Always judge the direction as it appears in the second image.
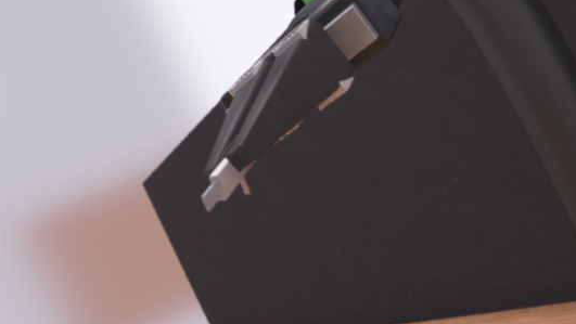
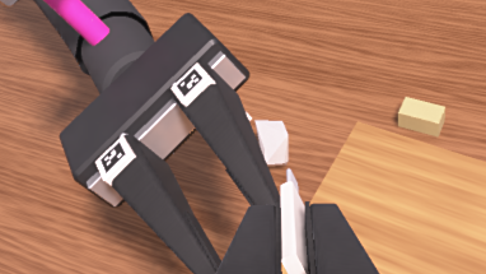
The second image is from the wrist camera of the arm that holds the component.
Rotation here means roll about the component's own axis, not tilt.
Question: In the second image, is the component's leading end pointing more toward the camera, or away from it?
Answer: away
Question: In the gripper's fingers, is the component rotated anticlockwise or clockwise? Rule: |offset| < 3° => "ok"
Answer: anticlockwise
